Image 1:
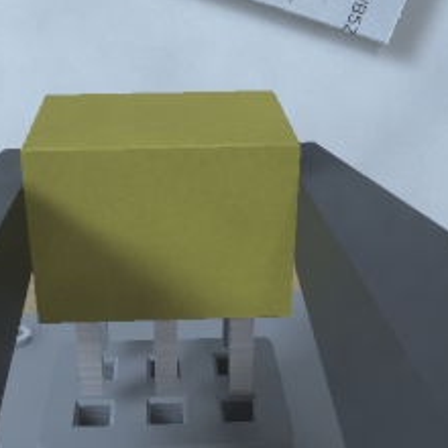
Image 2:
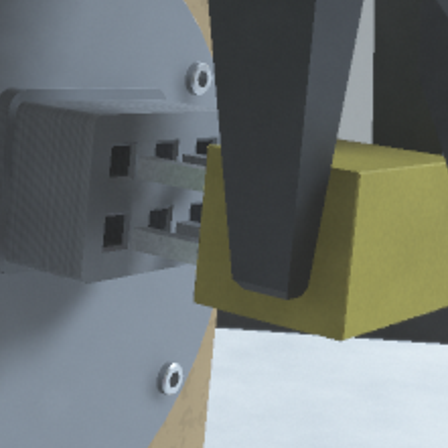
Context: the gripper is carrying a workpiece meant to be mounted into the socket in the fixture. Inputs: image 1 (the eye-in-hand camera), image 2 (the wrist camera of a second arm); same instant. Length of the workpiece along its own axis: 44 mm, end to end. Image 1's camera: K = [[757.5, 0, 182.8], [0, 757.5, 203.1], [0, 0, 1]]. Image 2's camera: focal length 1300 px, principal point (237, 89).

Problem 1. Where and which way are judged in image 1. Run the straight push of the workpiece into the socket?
Yes. It's lined up and straight, so slide it straight in.
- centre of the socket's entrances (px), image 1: (166, 387)
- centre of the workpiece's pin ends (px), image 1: (166, 363)
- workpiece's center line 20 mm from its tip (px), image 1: (163, 260)
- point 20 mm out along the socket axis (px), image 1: (163, 288)
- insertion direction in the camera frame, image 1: [0.01, 0.91, 0.42]
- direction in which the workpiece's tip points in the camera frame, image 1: [0.01, 0.91, 0.42]
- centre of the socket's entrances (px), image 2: (163, 191)
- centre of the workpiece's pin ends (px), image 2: (184, 197)
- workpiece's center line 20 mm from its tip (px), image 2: (280, 217)
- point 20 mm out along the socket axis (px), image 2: (256, 211)
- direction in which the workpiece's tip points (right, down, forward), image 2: [-0.82, -0.12, 0.56]
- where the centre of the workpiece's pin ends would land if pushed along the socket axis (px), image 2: (162, 193)
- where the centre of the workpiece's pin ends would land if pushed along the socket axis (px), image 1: (166, 386)
